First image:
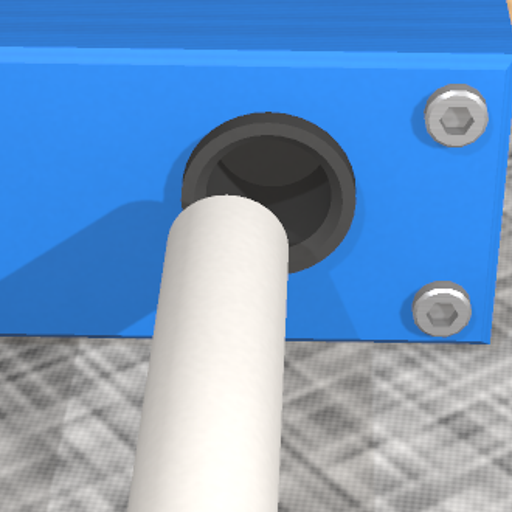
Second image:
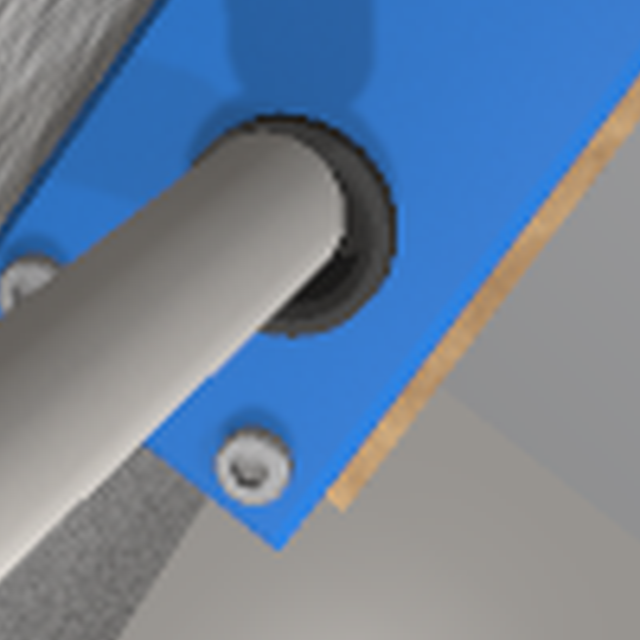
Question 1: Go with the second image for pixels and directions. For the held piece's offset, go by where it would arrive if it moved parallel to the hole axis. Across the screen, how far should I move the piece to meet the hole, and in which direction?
1 mm to the left
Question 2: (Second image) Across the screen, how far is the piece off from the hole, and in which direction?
1 mm to the right
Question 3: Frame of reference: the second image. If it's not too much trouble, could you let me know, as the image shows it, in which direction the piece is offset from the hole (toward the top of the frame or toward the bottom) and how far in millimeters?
Toward the top of the frame, 4 mm
